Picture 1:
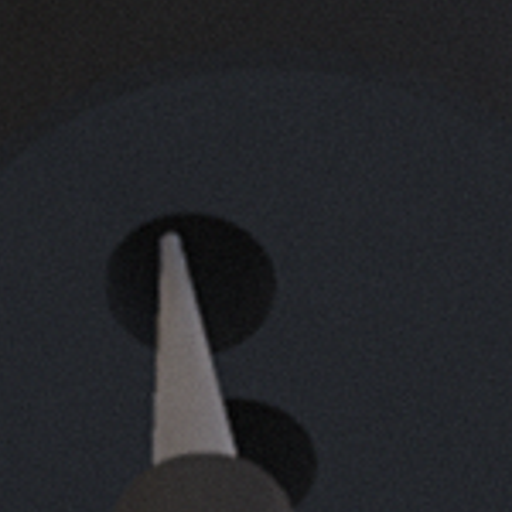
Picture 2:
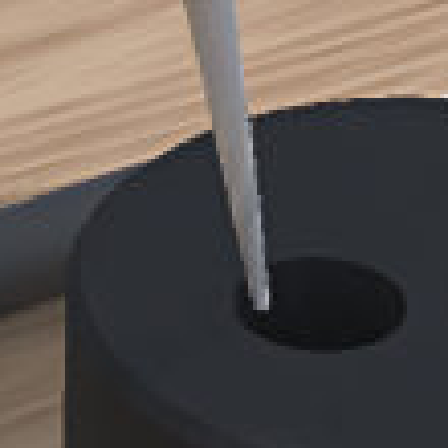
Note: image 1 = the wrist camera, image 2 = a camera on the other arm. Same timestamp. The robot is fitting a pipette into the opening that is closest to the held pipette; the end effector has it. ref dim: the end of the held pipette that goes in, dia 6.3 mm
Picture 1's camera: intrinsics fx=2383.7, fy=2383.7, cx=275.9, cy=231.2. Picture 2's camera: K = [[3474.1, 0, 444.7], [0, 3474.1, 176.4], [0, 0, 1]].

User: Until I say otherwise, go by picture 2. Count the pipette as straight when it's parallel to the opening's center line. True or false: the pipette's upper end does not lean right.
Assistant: true
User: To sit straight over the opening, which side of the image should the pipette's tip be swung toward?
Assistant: Left
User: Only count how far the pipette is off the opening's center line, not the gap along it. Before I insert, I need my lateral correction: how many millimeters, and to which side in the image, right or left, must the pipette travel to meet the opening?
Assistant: 5 mm, right
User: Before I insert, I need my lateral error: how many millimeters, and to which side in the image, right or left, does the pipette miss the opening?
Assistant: 5 mm, left
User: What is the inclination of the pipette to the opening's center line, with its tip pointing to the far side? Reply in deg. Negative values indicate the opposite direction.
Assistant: -5
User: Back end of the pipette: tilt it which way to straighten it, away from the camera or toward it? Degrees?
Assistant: Toward the camera, 5°
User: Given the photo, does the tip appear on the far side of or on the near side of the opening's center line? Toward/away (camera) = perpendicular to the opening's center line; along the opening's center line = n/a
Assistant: near side
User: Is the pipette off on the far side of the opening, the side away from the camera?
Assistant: No
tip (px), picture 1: [170, 240]
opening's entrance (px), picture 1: [190, 286]
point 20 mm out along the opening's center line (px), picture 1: [184, 431]
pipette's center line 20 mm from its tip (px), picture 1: [181, 337]
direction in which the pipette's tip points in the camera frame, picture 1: [-0.08, -0.35, 0.93]
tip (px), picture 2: [261, 305]
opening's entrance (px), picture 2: [319, 303]
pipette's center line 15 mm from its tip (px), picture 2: [233, 137]
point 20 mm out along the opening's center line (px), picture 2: [330, 87]
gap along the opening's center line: 0 mm
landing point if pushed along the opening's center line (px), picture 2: [261, 308]
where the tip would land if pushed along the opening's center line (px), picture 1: [170, 239]
